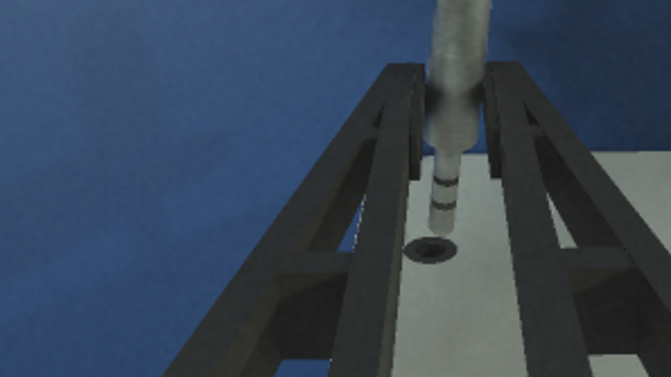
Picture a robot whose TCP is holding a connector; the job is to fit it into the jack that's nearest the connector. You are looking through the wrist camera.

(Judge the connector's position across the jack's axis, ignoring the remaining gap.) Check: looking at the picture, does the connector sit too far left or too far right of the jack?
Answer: Too far right
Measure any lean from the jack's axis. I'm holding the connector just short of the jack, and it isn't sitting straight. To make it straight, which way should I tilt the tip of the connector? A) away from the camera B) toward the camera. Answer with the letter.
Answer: B
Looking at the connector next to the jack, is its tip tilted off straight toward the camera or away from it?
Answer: Its tip is tilted off away from the camera.
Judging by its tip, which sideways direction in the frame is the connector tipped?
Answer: Left
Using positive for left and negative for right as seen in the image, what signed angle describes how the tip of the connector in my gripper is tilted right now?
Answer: 6°
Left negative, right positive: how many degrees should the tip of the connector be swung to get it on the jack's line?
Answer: 6°
